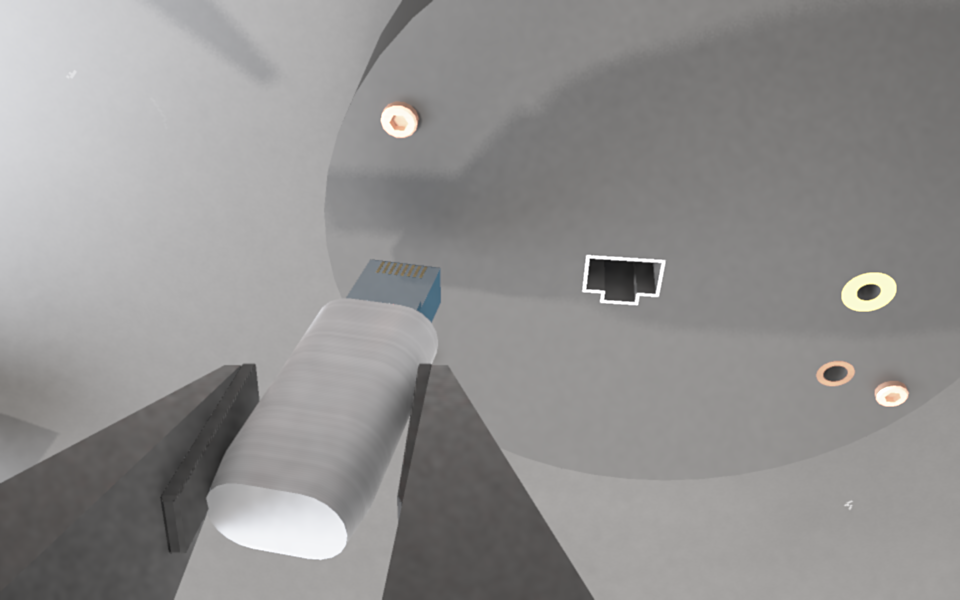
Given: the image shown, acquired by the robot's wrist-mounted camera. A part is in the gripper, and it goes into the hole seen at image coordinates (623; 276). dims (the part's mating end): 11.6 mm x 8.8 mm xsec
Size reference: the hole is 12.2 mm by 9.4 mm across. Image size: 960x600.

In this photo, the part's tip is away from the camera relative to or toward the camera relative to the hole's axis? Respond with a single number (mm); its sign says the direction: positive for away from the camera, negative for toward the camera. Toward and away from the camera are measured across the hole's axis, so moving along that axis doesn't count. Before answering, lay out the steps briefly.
Tip at [406, 280], hole at [623, 276]
Gap along the axis ≈ 9.8 mm
Pushed straight in, it lands at [415, 243]
Its miss has a component of 12.5 px toward the camera
Scale that way ≈ 4.56 px/mm
Offset = 12.5 / 4.56 = 2.7 mm
Answer: -2.7
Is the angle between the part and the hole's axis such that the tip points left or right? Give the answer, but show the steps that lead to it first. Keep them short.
Tip at [406, 280]
50 mm back along its center line: [284, 504]
If it were straight, that would be at [337, 554]
The difference has a component of 48.9 px left
At about 8.59 px/mm, that's 48.9 / 8.59 = 5.7 mm
Its tail end leans asin(5.7 / 50) = 7° that way, so its tip points right
Answer: right
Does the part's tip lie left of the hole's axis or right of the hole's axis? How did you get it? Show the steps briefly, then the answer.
Tip at [406, 280], hole at [623, 276]
Gap along the axis ≈ 9.8 mm
Pushed straight in, it lands at [415, 243]
Its miss has a component of 209.7 px left
Scale that way ≈ 5.87 px/mm
Offset = 209.7 / 5.87 = 35.7 mm
Answer: left
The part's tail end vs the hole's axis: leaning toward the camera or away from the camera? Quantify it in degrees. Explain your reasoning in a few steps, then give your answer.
Tip at [406, 280]
50 mm back along its center line: [284, 504]
If it were straight, that would be at [337, 554]
The difference has a component of 37.6 px toward the camera
At about 4.9 px/mm, that's 37.6 / 4.9 = 7.7 mm
Its tail end leans asin(7.7 / 50) = 9° that way, so its tip points away from the camera
Answer: toward, 9°
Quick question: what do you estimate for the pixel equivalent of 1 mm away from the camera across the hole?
4.6
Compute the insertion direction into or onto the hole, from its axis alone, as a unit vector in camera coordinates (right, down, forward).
[0.10, -0.66, 0.74]
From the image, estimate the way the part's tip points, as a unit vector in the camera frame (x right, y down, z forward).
[0.20, -0.53, 0.83]
